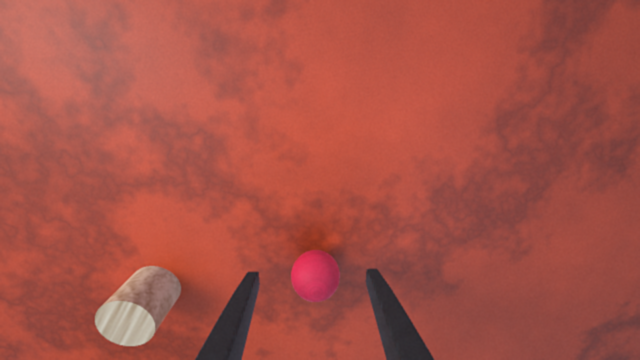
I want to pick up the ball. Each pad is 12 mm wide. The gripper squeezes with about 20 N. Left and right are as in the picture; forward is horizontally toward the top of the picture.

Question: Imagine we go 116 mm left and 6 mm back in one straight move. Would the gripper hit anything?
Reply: Yes.
